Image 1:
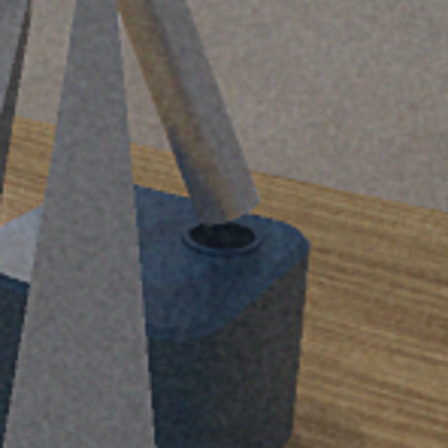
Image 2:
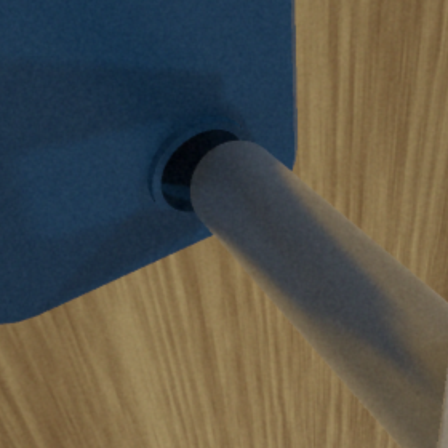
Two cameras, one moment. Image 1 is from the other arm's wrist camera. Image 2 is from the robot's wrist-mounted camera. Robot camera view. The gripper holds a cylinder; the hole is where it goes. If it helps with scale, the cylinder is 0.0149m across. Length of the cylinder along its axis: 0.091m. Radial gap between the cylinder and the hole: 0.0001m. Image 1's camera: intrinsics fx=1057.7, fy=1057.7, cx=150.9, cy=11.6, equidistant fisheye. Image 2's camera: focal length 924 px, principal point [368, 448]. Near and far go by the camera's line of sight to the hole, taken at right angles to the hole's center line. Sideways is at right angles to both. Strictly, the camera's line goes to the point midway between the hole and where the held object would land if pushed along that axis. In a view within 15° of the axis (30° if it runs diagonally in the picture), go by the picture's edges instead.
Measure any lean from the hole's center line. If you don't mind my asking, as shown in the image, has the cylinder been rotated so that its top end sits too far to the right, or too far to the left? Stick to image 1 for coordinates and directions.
Its top end sits 22° too far to the left.

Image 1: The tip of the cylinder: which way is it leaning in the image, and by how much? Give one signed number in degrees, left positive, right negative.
-22°

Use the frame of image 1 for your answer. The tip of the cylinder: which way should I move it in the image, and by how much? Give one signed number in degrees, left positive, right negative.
22°

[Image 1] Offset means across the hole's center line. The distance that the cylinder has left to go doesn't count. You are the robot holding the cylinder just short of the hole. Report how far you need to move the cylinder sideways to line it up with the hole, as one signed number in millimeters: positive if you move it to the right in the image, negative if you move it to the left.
-1.3 mm

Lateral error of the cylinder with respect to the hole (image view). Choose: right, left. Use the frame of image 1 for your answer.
Right

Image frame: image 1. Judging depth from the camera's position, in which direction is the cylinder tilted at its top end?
Away from the camera's position

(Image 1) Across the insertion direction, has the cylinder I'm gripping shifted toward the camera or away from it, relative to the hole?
It has shifted away from the camera.

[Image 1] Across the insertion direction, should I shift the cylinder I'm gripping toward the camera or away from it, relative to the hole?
I should shift it toward the camera.

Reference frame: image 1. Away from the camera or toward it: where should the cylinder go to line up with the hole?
Toward it
